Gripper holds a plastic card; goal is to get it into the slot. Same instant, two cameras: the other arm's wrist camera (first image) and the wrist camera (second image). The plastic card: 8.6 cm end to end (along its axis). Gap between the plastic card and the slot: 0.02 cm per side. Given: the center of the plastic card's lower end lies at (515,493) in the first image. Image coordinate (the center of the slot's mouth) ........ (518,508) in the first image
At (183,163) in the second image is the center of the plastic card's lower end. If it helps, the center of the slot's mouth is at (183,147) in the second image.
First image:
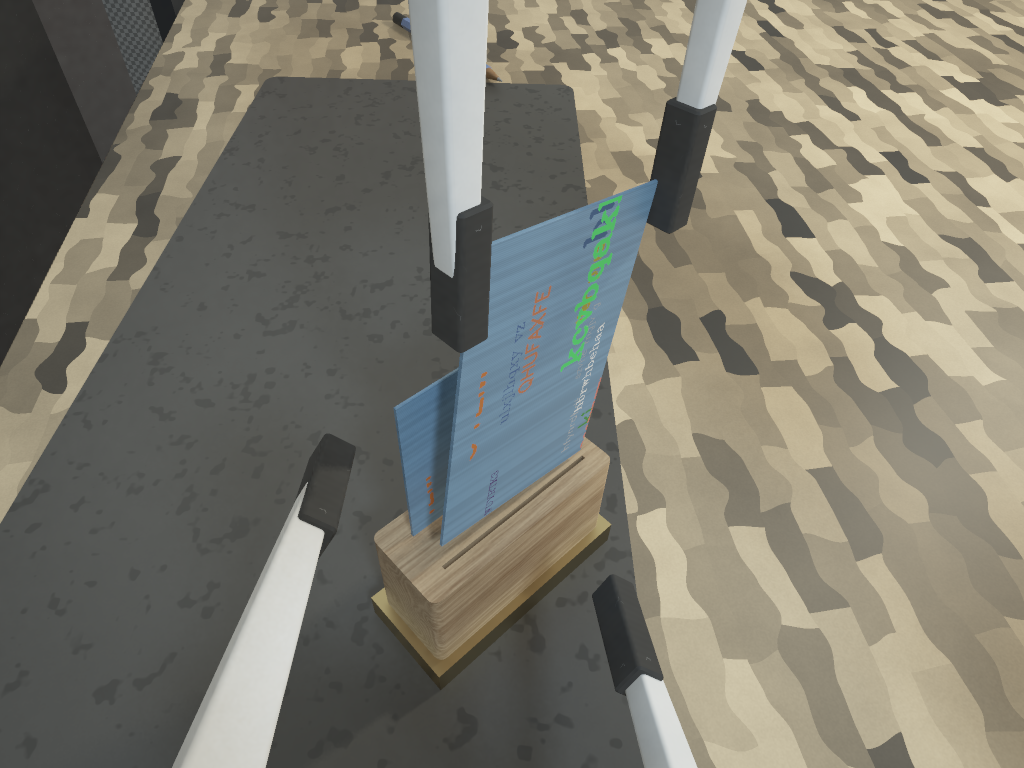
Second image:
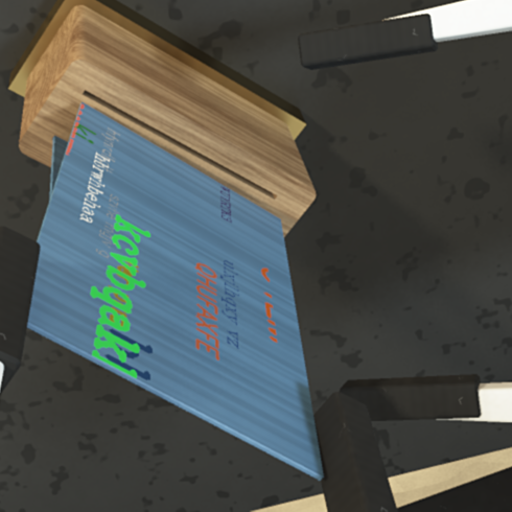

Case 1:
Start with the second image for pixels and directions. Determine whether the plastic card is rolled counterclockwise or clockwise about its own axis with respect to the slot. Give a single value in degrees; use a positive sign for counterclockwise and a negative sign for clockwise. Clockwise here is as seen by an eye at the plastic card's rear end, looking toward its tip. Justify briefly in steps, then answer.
Across its tip, its midline runs from (86,106) to (274,217)
Matched to the slot, that would run from (87,104) to (273,218)
So it's rolled about 1° counterclockwise
So: 1
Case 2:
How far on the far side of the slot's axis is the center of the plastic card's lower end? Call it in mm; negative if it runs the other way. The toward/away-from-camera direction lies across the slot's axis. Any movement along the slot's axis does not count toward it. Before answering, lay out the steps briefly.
The second image: tip at (183,163), slot at (183,147)
The first image: tip at (515,493), slot at (518,508)
Let g be the gap along the axis, d the offset away from the second image's camera, and s the offset to the right in the second image
s ≈ -0.9 mm
In the second image it looks 3.6 mm out along the axis: 0.48 g + 0.88 d = 3.6
In the first image it looks 4.0 mm out along the axis: 0.55 g - 0.83 s = 4.0
Solving: g = 5.9 mm, d = 0.9 mm
So: 0.9
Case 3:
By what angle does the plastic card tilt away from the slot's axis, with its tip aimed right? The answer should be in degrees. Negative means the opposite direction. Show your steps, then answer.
Tip at (183,163)
50 mm back along its center line: (178,276)
If it were straight, that would be at (207,294)
The difference has a component of 24.9 px left
At about 5.47 px/mm, that's 24.9 / 5.47 = 4.6 mm
Its rear end leans asin(4.6 / 50) = 5° that way, so its tip points right
So: 5
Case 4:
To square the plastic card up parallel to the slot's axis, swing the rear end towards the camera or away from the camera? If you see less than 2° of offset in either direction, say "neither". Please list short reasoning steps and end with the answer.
Tip at (183,163)
50 mm back along its center line: (178,276)
If it were straight, that would be at (207,294)
The difference has a component of 21.9 px towards the camera
At about 4.44 px/mm, that's 21.9 / 4.44 = 4.9 mm
Its rear end leans asin(4.9 / 50) = 6° that way, so its tip points away from the camera
So: away
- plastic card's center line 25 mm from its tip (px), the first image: (529,430)
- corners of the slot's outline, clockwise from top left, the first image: (444,563), (579,457), (582,459), (447,567)
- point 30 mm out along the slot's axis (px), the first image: (522,441)
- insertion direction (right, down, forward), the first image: [-0.02, 0.69, 0.72]
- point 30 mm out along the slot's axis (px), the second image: (197,214)
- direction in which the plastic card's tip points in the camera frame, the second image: [-0.02, -0.38, 0.92]
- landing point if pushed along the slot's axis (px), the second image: (180,151)
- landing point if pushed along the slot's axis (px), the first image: (515,505)
